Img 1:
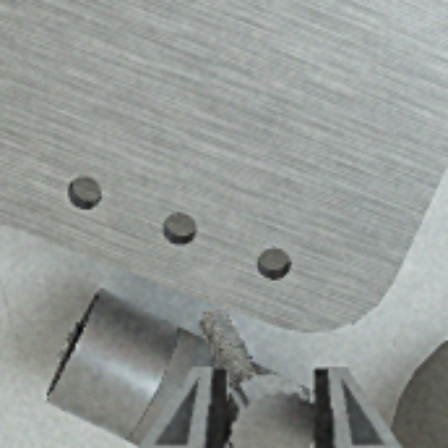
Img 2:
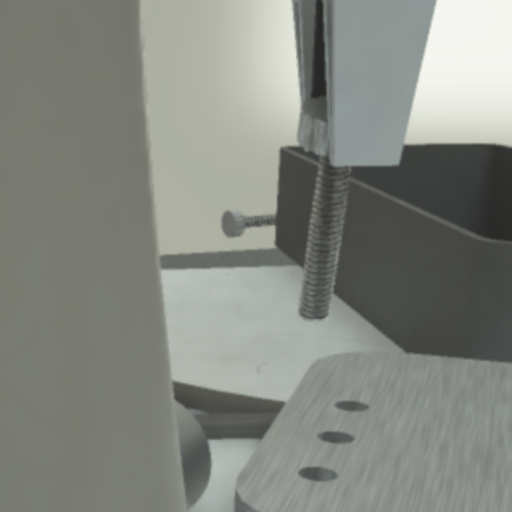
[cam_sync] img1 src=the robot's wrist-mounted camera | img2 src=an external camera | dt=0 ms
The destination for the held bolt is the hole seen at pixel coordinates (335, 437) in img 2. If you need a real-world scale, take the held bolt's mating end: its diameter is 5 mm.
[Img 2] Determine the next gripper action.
Swing the held bolt's rear end 4 deg to the left and 16 deg further from the camera, pivoting on its tip. Move the held bolt 4.9 mm to the right and 8.6 mm further from the camera. Then push it straight in.
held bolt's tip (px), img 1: (213, 321)
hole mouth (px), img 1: (179, 229)
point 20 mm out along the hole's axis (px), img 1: (168, 273)
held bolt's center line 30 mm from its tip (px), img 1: (265, 415)
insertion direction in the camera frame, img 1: [0.00, -0.27, 0.96]
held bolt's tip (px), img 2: (313, 315)
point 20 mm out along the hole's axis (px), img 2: (344, 324)
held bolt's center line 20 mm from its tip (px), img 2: (330, 200)
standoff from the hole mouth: 23.3 mm
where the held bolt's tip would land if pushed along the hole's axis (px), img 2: (304, 452)
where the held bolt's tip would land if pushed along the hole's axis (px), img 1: (220, 264)
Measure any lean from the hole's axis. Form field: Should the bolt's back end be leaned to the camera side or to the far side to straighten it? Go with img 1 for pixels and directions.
The back end should be leaned 4° to the far side.
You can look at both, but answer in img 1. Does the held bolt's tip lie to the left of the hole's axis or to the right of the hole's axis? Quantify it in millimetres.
right, 8.4 mm
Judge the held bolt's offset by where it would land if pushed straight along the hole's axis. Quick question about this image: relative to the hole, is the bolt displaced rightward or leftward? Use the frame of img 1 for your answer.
It's displaced rightward.
